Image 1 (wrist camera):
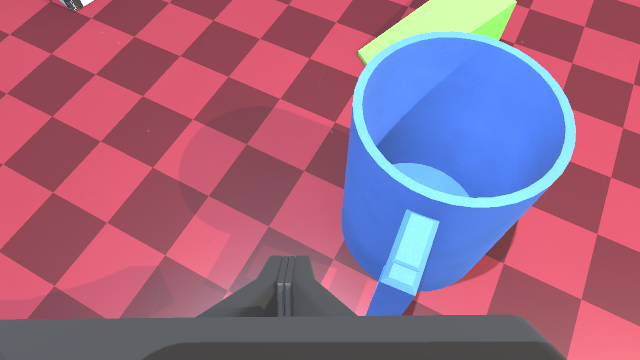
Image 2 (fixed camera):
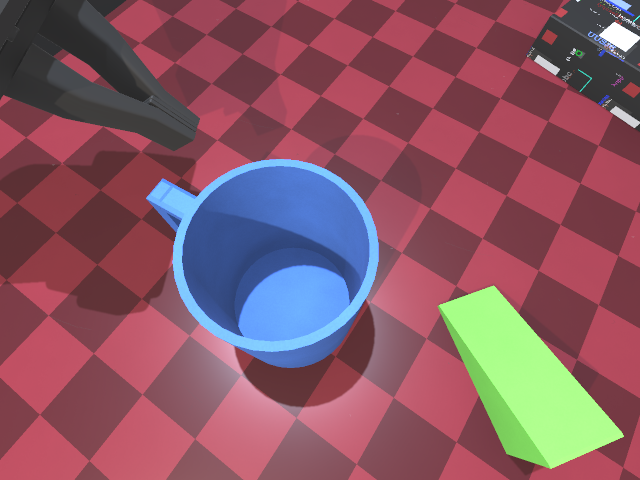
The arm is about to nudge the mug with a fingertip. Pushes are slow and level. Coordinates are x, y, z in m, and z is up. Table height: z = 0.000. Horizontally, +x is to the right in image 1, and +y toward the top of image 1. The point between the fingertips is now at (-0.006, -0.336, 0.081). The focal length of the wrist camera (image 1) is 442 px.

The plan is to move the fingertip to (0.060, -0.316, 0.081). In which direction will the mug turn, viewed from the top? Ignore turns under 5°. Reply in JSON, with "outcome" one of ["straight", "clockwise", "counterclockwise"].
{"outcome": "counterclockwise"}

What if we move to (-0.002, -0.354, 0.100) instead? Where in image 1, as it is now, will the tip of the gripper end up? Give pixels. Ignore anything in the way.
(295, 326)
